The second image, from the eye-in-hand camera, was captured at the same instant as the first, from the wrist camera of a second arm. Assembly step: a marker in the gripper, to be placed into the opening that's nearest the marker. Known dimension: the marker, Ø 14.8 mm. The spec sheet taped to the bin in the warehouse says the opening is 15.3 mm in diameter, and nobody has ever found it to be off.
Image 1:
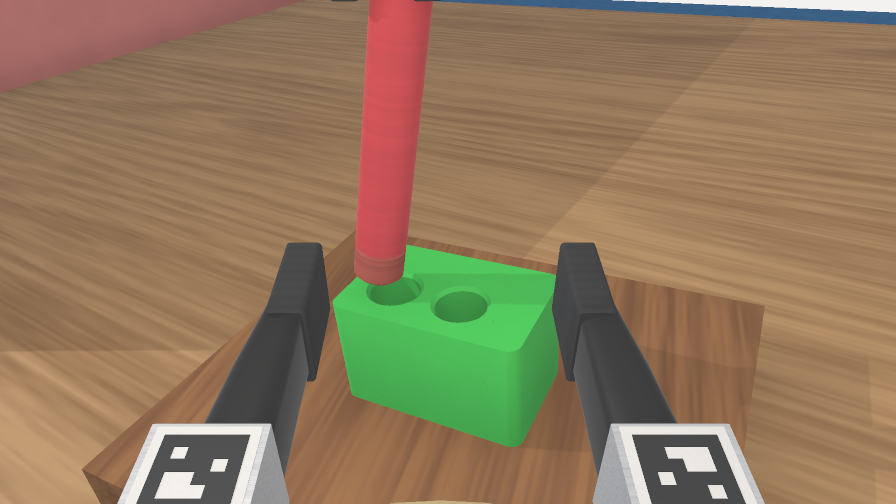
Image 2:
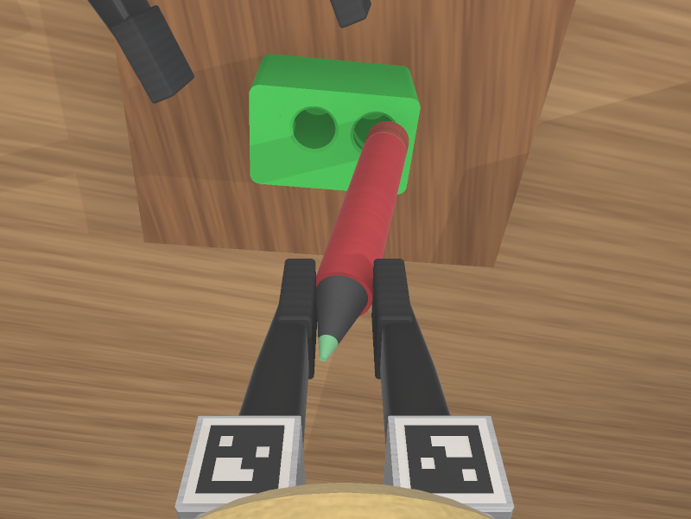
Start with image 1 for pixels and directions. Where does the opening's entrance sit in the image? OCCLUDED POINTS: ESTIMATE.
(395, 288)
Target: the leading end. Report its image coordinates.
(378, 272)
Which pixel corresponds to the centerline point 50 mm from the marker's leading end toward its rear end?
(391, 113)
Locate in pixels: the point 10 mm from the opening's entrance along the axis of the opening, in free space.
(391, 260)
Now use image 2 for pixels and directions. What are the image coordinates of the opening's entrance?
(374, 135)
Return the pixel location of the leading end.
(388, 139)
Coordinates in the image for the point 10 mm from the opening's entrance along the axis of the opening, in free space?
(376, 147)
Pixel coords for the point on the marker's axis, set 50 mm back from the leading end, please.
(364, 220)
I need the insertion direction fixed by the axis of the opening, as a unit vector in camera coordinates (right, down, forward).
[0.00, -0.59, 0.80]
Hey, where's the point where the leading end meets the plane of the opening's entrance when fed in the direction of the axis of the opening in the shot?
(387, 133)
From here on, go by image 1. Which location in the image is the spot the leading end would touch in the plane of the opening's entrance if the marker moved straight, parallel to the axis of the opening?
(380, 287)
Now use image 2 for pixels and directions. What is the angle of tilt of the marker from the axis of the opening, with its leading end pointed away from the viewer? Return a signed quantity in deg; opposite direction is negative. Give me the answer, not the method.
-1.1
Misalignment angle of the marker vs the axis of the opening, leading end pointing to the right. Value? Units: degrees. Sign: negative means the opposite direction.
11.5
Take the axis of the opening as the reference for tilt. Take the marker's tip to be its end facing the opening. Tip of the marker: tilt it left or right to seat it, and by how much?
Left by 11.5°
